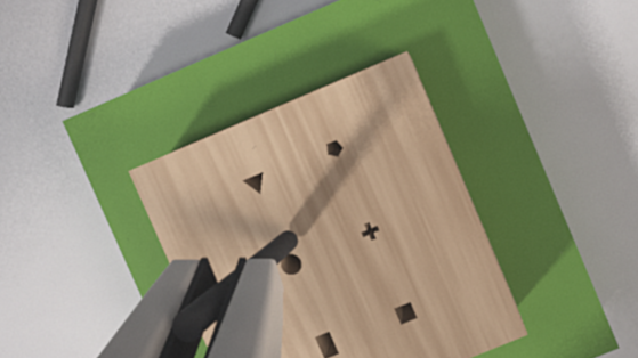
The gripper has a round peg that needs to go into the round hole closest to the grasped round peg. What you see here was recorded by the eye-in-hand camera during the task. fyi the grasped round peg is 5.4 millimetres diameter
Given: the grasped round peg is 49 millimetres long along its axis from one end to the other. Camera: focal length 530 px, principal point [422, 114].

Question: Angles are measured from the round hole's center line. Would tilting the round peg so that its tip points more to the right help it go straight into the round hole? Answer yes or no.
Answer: no

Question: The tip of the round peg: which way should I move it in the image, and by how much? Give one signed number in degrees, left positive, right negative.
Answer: 4°

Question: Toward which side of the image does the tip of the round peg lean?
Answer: Right

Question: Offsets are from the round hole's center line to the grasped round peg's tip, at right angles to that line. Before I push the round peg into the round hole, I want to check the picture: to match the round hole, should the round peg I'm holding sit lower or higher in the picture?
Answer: lower

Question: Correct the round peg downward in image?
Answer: Yes

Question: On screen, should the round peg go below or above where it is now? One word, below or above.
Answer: below
